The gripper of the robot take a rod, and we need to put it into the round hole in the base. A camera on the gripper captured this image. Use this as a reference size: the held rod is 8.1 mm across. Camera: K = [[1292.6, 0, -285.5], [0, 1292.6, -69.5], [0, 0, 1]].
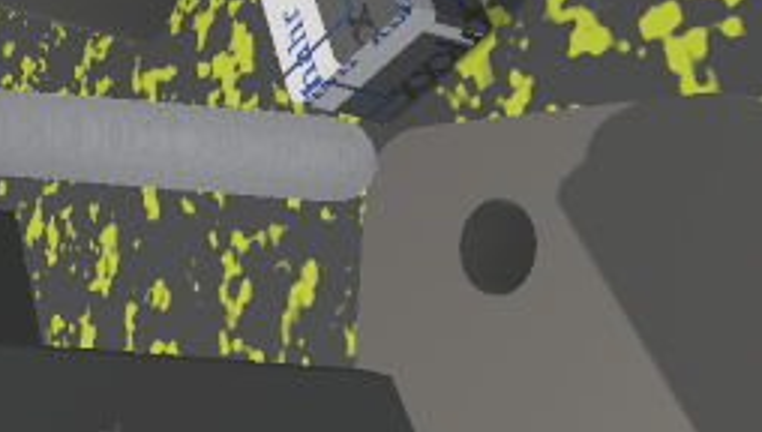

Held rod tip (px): (369, 162)
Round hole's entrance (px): (496, 246)
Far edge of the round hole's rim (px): (460, 236)
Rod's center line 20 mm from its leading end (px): (164, 145)
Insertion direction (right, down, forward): [0.96, 0.25, 0.16]
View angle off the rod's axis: 61°
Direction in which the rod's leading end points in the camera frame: [1.00, 0.09, 0.04]
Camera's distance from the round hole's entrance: 15.7 cm
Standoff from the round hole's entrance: 19.7 mm
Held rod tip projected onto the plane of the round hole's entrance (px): (545, 205)
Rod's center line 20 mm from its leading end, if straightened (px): (182, 115)
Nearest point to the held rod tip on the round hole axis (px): (326, 205)

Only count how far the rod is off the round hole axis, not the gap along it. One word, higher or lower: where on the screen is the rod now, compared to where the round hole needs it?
higher

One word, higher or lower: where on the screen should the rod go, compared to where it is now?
lower

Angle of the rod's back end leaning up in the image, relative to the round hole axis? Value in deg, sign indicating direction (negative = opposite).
-9

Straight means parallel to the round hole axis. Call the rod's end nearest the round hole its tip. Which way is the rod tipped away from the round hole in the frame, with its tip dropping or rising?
rising

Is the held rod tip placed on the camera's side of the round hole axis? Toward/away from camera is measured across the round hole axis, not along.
Yes

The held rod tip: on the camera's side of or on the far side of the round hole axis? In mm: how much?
5.0 mm to the camera's side

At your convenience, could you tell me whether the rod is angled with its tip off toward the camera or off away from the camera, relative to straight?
Toward

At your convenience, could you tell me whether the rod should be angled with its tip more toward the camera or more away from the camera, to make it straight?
Away
